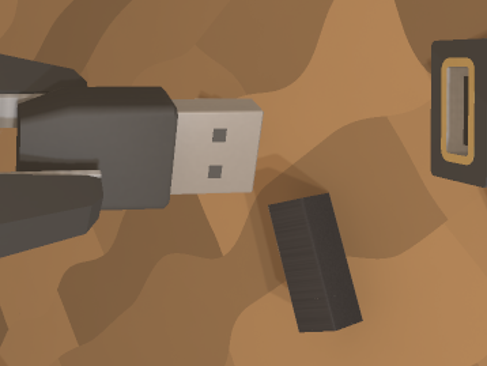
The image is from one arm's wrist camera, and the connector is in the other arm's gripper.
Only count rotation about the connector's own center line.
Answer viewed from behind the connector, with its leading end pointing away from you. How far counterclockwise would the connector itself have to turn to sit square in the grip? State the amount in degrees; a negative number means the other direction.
-26.6
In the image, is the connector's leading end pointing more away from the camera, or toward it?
away
